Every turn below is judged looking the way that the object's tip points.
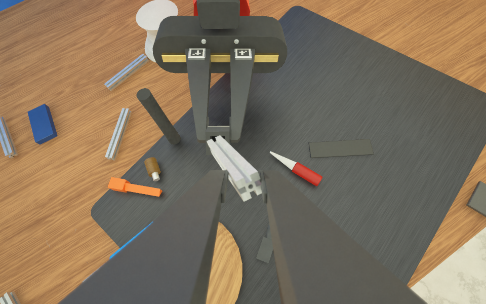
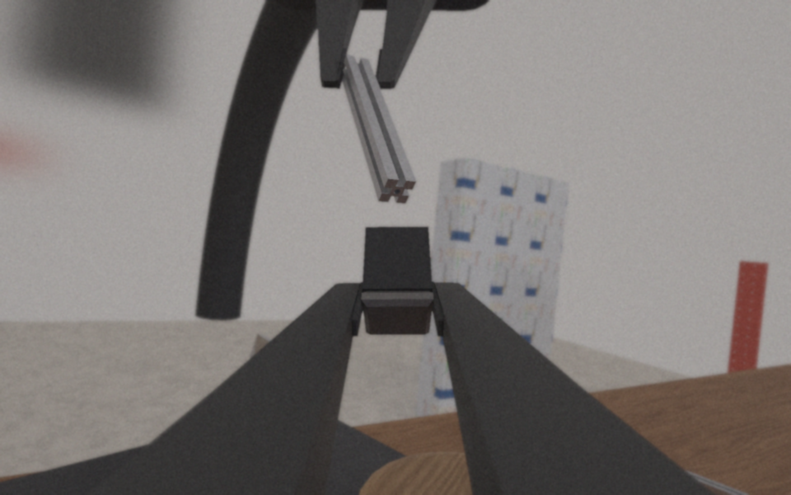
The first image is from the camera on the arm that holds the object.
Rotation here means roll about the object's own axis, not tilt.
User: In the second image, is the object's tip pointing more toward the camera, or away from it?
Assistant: Toward
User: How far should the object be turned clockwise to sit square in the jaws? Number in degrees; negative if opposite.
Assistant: 20.3
